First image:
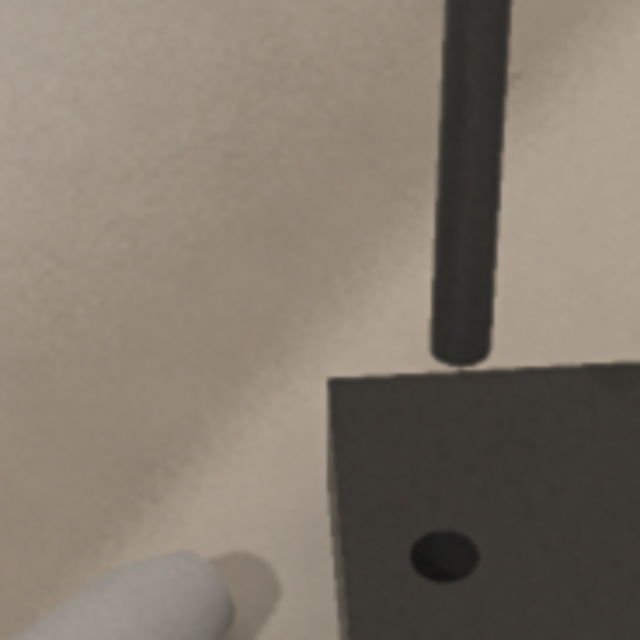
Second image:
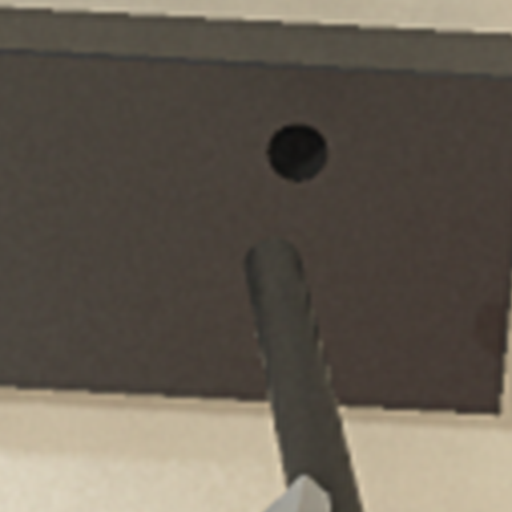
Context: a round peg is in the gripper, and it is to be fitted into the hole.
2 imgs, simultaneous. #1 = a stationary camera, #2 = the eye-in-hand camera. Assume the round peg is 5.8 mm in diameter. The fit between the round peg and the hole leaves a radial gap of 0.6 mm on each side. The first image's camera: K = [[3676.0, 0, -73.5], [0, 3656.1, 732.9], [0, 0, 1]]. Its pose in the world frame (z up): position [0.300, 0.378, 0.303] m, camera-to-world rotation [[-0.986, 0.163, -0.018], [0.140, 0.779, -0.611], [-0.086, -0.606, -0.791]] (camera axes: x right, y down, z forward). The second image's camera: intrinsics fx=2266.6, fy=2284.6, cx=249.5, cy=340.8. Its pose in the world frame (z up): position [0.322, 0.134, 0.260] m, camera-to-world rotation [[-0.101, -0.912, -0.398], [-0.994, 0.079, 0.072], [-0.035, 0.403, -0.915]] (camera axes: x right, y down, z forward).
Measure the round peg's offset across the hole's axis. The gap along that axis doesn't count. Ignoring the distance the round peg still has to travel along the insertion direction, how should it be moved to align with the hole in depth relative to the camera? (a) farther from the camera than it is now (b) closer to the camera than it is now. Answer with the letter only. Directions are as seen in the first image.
a
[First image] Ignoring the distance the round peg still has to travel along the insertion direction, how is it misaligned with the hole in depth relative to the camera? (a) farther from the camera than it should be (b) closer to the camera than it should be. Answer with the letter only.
b
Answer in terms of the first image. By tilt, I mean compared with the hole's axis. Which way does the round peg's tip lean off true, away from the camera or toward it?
Toward
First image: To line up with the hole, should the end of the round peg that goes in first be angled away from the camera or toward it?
away
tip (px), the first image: [460, 347]
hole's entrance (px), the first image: [444, 556]
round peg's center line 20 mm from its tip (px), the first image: [469, 175]
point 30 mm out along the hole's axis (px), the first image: [452, 351]
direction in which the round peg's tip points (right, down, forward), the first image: [0.06, 0.69, 0.72]
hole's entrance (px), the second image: [297, 152]
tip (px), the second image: [272, 264]
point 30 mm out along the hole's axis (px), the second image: [293, 251]
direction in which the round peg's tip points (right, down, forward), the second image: [-0.08, -0.43, 0.90]
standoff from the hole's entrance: 33 mm
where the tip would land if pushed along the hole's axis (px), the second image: [280, 156]
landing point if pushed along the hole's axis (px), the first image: [451, 571]
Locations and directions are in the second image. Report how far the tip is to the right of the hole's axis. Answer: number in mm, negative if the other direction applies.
-2
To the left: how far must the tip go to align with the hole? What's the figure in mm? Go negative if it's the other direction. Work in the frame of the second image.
-2
